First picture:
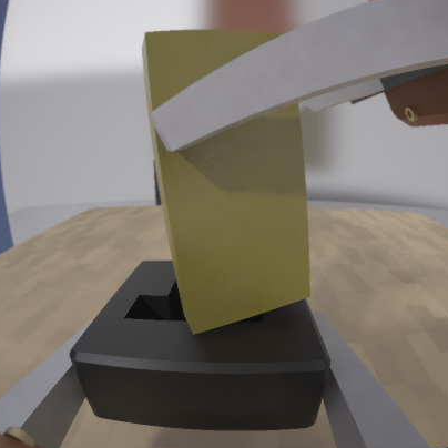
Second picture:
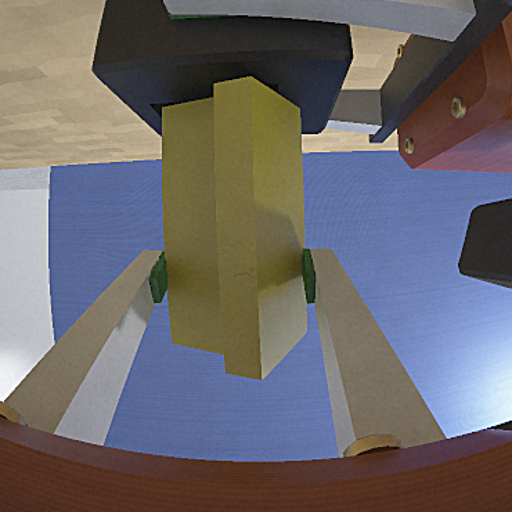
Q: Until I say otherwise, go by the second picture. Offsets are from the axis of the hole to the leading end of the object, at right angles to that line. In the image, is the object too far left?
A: No
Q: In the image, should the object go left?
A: Yes
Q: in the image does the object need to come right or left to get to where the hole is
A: left
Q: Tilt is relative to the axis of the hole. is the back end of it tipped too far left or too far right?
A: right
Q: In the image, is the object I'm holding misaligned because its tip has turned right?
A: No
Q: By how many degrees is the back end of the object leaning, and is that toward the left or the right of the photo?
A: 2°, toward the right.
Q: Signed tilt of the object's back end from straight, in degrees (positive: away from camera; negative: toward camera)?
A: +6°
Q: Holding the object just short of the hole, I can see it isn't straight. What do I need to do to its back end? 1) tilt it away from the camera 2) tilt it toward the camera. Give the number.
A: 2
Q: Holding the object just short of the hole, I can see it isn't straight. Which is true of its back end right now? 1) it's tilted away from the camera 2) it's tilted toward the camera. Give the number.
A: 1
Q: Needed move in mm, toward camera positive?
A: -9.5 mm
